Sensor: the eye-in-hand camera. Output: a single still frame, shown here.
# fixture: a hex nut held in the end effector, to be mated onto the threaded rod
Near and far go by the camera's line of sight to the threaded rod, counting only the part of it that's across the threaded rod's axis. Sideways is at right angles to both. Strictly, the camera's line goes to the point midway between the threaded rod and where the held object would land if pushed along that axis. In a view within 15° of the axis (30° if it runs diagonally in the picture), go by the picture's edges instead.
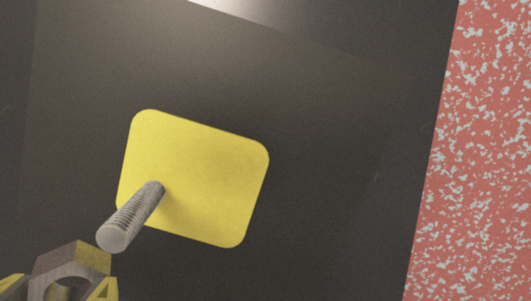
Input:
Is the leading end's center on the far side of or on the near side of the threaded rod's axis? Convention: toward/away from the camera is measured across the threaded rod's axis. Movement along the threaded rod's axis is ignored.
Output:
far side
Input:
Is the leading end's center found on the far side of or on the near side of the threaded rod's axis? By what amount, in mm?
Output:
2.1 mm to the far side
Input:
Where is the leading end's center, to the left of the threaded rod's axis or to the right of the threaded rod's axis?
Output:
left
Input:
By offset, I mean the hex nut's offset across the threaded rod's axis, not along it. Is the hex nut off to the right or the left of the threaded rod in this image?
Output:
The left
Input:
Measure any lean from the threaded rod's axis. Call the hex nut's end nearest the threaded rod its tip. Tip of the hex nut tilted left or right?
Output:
Left
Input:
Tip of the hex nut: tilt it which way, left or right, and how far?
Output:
21° to the right
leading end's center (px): (74, 270)
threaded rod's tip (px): (111, 240)
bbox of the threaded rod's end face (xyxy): [95, 225, 126, 254]
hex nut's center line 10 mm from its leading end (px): (69, 294)
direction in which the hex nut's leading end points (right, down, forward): [-0.38, -0.33, 0.87]
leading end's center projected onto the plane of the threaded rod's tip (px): (102, 239)
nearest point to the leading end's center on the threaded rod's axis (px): (84, 270)
